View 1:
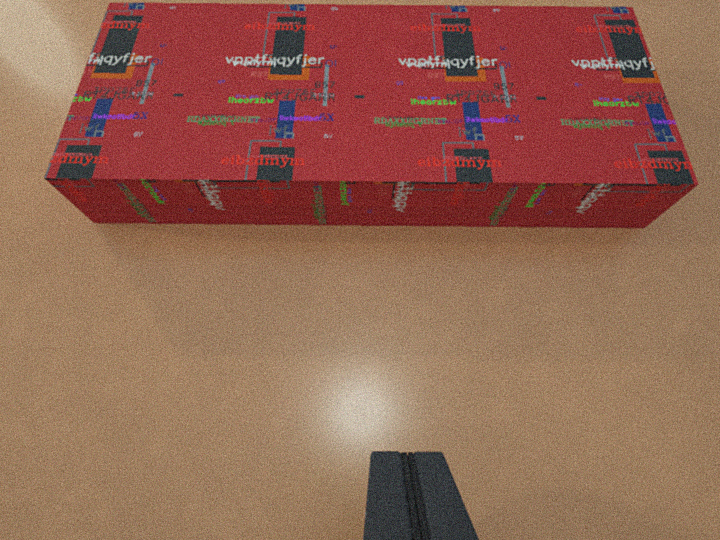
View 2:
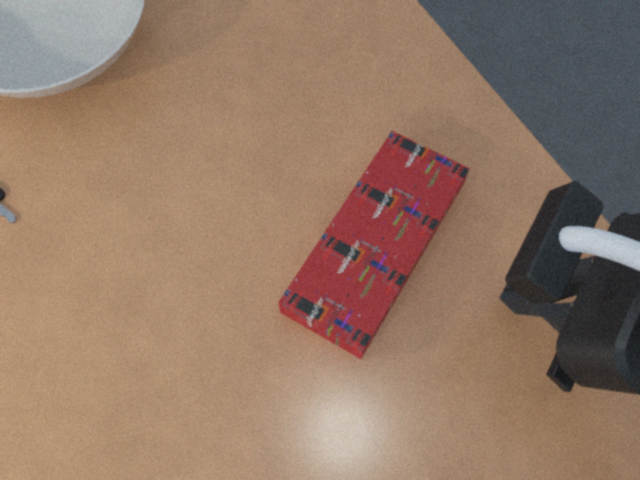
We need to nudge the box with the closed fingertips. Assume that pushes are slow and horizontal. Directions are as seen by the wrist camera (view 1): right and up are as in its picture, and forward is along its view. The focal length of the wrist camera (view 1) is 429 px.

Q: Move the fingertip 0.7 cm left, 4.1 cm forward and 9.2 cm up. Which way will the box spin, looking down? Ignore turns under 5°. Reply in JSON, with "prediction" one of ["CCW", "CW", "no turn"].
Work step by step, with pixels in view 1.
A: The push goes from (405, 493) to (367, 125).
In view 1, it goes mostly up.
The center of mass is at (369, 112). Projected to the push's height, it's at (370, 107).
The push's line passes through the center of mass.
Pushing up, through the center of mass, slides it with almost no turn.
Answer: {"prediction": "no turn"}
